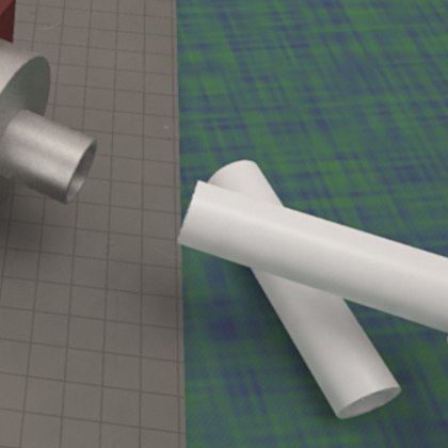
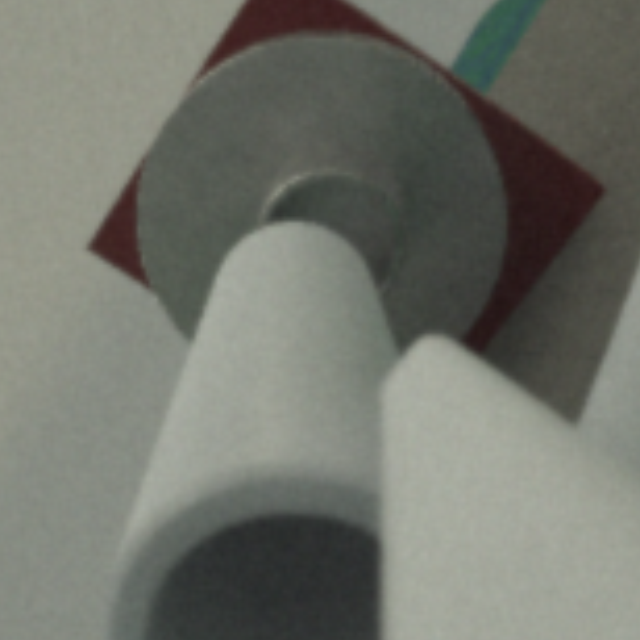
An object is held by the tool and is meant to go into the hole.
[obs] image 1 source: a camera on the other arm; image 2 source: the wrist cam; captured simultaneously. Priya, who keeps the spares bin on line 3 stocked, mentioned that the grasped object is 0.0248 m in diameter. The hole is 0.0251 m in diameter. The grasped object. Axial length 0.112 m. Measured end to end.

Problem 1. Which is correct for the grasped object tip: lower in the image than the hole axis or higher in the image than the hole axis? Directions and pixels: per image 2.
Higher

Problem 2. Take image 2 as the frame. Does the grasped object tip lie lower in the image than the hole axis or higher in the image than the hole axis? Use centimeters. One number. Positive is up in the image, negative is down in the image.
0.24

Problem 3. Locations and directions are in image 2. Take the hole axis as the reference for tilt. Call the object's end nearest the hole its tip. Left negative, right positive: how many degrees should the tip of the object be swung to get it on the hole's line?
4.0°

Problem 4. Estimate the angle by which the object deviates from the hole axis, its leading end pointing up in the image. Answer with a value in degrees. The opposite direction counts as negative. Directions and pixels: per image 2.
-6.5

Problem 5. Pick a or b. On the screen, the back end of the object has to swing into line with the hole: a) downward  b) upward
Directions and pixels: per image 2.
a

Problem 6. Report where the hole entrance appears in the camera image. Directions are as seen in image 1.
[81, 172]

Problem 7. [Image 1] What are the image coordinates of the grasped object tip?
[187, 211]

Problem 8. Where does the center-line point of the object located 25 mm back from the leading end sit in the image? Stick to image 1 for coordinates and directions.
[254, 233]

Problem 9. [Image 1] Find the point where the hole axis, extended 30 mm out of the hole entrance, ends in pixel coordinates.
[151, 203]

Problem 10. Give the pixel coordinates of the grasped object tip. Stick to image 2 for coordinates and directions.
[294, 302]

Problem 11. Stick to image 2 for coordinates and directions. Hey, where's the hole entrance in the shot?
[329, 245]

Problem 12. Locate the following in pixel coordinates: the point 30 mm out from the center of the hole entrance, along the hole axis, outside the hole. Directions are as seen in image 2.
[322, 292]

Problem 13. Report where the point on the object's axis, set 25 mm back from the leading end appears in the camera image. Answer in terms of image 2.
[293, 339]

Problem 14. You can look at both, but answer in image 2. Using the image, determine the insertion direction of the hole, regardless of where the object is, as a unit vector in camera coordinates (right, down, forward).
[0.09, -0.38, 0.92]

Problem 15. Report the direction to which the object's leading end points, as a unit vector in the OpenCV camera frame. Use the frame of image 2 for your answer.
[0.02, -0.27, 0.96]

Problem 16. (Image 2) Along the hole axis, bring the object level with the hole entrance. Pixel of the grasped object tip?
[310, 232]

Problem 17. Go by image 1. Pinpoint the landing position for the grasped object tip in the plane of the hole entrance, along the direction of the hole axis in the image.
[82, 165]

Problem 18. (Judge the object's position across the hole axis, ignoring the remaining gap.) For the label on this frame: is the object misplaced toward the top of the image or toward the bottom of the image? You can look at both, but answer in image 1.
Top

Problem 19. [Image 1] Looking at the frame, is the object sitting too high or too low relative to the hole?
Too high

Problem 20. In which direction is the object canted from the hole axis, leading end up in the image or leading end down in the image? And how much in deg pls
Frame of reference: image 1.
6.1 degrees down

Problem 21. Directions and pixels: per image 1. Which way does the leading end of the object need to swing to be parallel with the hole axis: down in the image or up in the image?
Up
